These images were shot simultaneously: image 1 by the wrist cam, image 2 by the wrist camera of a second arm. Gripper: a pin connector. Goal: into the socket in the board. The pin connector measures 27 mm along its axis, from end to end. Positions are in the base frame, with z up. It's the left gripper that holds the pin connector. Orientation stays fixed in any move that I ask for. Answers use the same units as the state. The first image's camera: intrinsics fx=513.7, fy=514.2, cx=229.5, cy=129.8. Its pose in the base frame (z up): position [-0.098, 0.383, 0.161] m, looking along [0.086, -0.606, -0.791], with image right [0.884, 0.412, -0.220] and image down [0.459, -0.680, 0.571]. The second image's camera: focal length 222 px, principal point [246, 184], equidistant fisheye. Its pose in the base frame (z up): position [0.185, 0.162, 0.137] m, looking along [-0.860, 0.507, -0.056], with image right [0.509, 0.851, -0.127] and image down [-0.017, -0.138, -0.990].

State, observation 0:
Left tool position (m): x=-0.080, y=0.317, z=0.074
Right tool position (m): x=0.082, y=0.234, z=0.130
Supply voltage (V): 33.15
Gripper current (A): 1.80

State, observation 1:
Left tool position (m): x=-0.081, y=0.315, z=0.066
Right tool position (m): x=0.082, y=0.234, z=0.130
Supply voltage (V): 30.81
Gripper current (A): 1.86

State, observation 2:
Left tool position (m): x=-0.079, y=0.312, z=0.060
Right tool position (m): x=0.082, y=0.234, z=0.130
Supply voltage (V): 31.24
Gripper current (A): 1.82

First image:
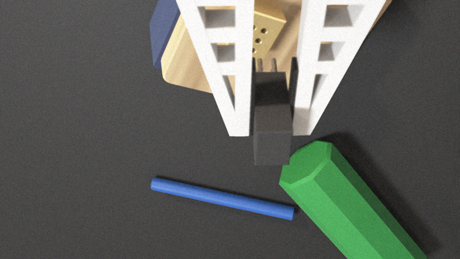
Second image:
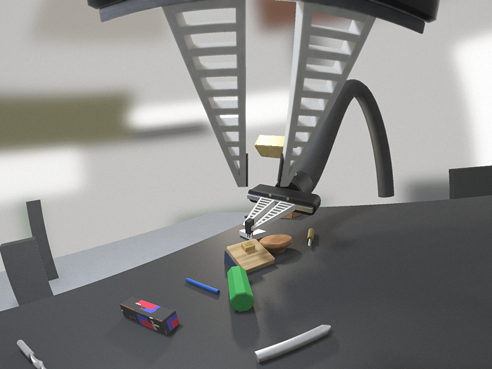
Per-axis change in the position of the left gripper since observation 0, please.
x=0.001, y=-0.005, z=-0.014
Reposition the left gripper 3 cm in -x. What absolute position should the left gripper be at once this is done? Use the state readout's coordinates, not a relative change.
x=-0.109, y=0.312, z=0.060
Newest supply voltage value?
31.24 V
